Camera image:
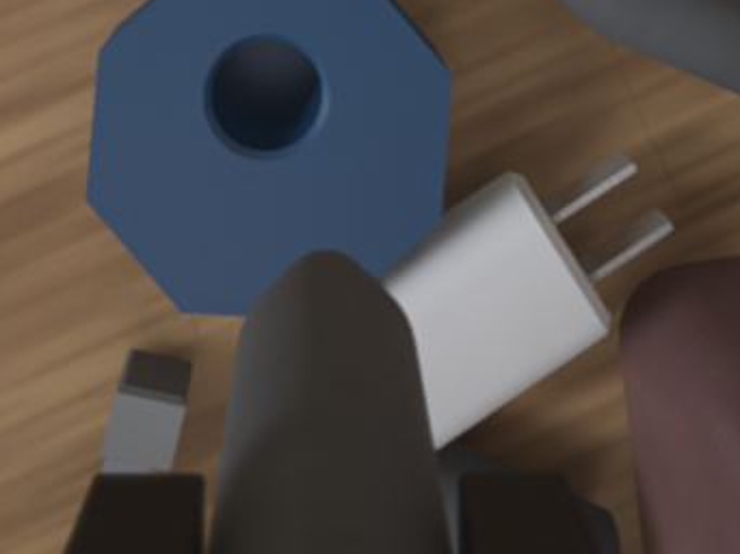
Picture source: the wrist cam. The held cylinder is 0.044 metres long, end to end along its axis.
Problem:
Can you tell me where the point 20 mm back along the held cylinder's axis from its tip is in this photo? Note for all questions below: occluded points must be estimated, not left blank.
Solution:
(327, 427)
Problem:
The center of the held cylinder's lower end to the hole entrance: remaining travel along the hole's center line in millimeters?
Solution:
61 mm
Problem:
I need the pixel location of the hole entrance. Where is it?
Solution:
(266, 97)
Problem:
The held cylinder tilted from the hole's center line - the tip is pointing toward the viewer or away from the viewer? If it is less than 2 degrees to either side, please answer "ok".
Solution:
ok
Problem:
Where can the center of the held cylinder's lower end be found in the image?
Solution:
(325, 297)
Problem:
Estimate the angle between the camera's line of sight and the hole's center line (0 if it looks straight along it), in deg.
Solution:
17.8
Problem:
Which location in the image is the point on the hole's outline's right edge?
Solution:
(322, 96)
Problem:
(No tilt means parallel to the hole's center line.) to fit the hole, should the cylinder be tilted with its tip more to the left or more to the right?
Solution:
left
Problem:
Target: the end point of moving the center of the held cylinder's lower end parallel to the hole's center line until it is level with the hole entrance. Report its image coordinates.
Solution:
(312, 107)
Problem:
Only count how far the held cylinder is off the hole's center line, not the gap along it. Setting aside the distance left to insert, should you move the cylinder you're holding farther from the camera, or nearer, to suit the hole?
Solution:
Nearer
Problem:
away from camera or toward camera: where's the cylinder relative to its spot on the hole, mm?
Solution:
away from camera, 2 mm
